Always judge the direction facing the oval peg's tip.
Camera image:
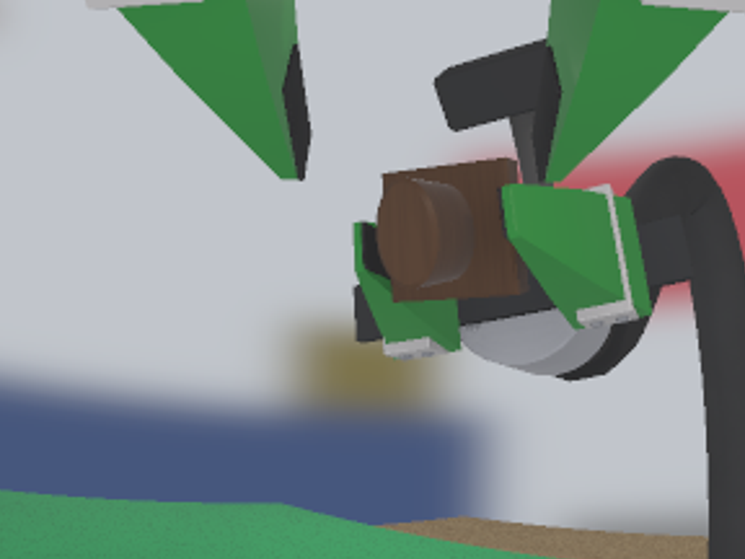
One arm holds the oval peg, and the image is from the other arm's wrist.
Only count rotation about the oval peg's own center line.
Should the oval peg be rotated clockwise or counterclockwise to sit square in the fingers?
counterclockwise
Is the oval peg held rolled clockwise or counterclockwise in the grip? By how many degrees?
clockwise, 7°
